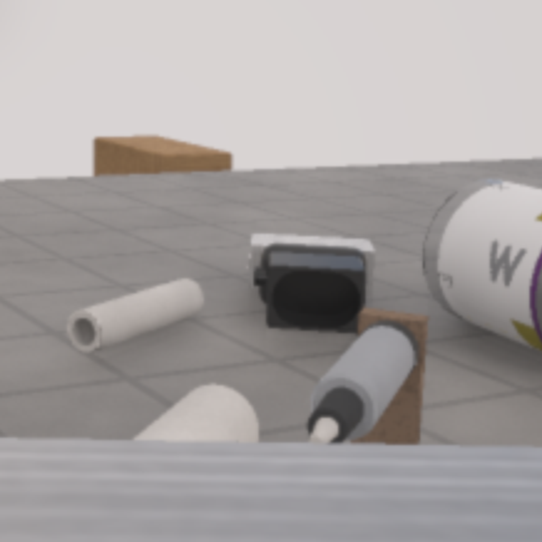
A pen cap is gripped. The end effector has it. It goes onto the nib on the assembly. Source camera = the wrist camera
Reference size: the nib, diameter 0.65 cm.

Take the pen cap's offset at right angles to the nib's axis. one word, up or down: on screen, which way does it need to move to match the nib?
down
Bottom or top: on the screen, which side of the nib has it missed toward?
top
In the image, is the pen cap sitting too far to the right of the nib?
No
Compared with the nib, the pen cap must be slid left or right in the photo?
Right
